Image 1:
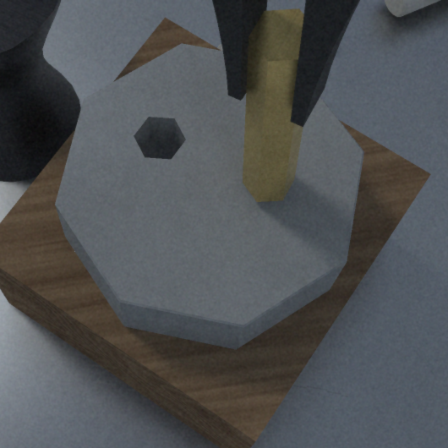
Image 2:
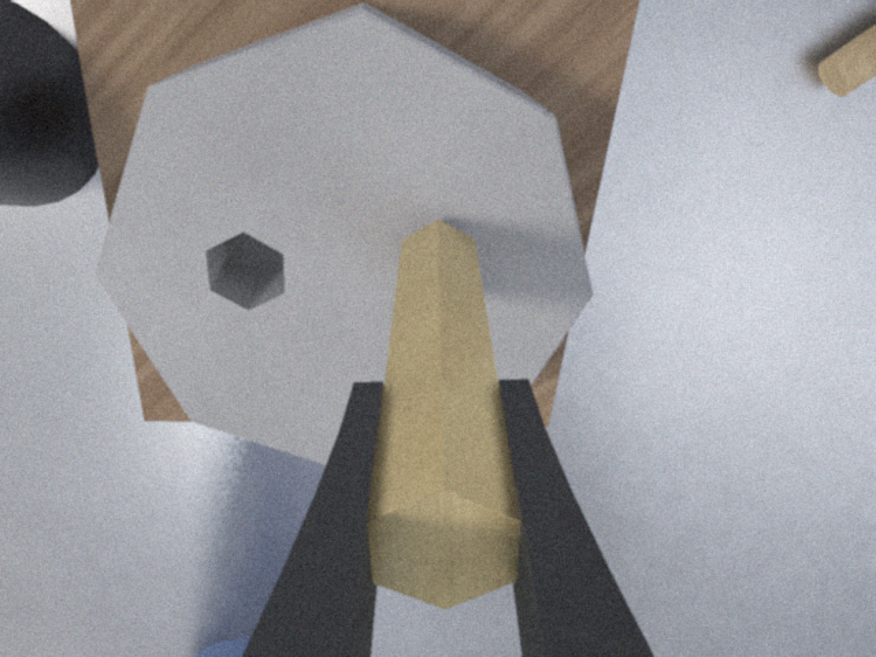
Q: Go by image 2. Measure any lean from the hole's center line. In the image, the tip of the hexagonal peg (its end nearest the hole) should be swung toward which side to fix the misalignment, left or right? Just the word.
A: left

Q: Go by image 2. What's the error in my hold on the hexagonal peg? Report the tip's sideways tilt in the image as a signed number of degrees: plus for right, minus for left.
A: 5°

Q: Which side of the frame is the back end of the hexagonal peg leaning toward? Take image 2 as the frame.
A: Left

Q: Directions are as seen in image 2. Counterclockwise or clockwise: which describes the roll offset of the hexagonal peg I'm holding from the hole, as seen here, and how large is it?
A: Counterclockwise, 6°.

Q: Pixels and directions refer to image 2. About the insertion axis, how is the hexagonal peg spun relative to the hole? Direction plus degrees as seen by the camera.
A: CCW 6°

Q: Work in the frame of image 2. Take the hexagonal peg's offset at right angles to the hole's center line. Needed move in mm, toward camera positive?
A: -9.7 mm

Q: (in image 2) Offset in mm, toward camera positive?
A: 9.7 mm

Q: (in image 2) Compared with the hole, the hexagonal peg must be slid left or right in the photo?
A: Left

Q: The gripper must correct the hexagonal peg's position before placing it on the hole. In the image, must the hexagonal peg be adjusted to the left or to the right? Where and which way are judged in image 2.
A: To the left
